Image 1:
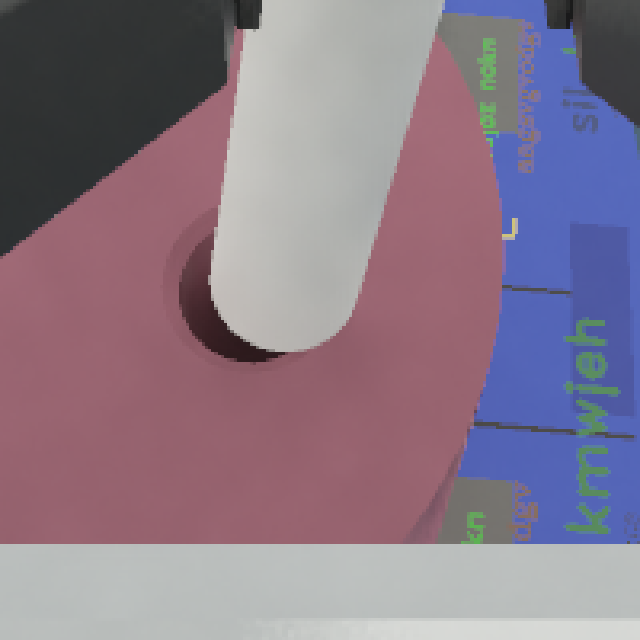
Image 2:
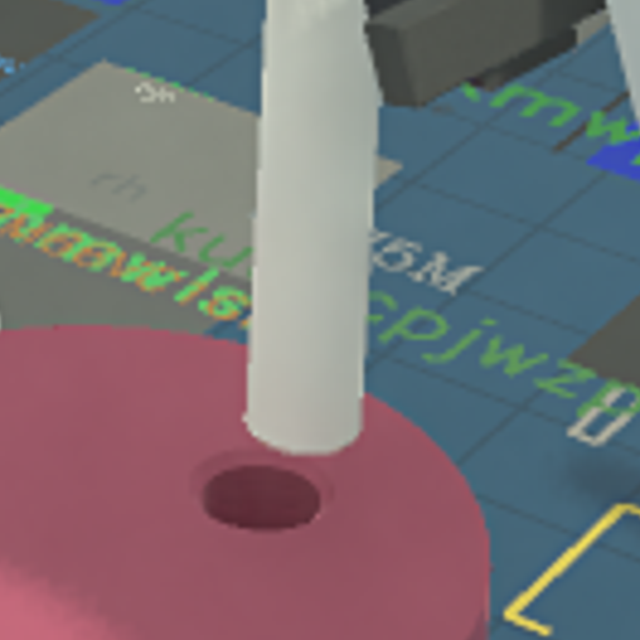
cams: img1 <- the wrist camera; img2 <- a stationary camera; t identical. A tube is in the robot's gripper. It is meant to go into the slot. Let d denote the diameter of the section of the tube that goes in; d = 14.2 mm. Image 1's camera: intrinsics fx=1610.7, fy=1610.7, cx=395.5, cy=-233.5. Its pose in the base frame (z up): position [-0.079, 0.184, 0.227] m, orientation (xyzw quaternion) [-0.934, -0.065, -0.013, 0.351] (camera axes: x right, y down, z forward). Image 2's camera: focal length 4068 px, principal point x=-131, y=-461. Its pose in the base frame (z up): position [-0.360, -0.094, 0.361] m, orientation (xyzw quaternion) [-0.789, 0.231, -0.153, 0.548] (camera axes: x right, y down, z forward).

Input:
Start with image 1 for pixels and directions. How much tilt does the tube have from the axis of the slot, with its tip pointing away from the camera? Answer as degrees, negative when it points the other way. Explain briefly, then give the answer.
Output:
Tip at x=283, y=283
30 mm back along its center line: x=320, y=118
If it were straight, that would be at x=290, y=132
The difference has a component of 15.3 px away from the camera
At about 11.0 px/mm, that's 15.3 / 11.0 = 1.4 mm
Its rear end leans asin(1.4 / 30) = 3° that way, so its tip points toward the camera
Final answer: -3
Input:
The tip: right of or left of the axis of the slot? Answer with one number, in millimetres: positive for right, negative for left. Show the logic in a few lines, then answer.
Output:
Tip at x=283, y=283, slot at x=253, y=282
Gap along the axis ≈ 9.0 mm
Pushed straight in, it lands at x=282, y=321
Its miss has a component of 29.7 px right
Scale that way ≈ 9.96 px/mm
Offset = 29.7 / 9.96 = 3.0 mm
Final answer: 3.0
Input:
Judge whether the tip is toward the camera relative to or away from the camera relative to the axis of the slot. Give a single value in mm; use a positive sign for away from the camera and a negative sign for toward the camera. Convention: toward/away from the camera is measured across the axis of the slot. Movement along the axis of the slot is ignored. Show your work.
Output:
Image 1: tip at x=283, y=283, slot at x=253, y=282
Image 2: tip at x=302, y=431, slot at x=261, y=488
Let g be the gap along the axis, d the offset away from image 1's camera, and s the offset to the right in image 1
s ≈ 3.0 mm
In image 1 it looks -0.2 mm out along the axis: 0.39 g + 0.92 d - 0.02 s = -0.2
In image 2 it looks 7.2 mm out along the axis: 0.83 g + 0.38 d + 0.4 s = 7.2
Solving: g = 9.1 mm, d = -4.0 mm
Final answer: -4.0
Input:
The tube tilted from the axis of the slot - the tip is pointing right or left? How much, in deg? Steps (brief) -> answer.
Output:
Tip at x=283, y=283
30 mm back along its center line: x=320, y=118
If it were straight, that would be at x=290, y=132
The difference has a component of 29.5 px right
At about 12.21 px/mm, that's 29.5 / 12.21 = 2.4 mm
Its rear end leans asin(2.4 / 30) = 5° that way, so its tip points left
Final answer: Left, 5°
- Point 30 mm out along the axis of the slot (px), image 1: x=254, y=140
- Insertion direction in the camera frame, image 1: [-0.07, 0.65, 0.75]
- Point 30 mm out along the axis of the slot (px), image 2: x=266, y=279
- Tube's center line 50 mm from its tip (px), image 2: x=322, y=58
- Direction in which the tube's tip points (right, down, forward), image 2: [-0.02, 0.96, 0.27]
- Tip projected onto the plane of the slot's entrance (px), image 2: x=300, y=493
